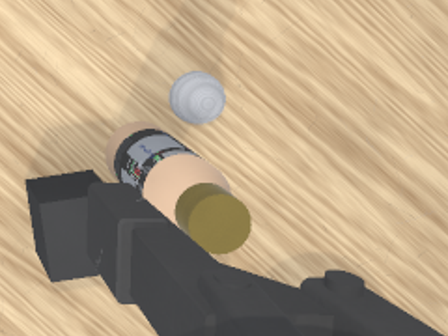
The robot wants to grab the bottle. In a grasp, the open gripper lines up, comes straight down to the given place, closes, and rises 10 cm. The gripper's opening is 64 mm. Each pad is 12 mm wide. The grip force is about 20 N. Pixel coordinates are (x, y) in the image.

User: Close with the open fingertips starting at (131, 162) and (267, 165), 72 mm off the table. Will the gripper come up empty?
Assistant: Yes
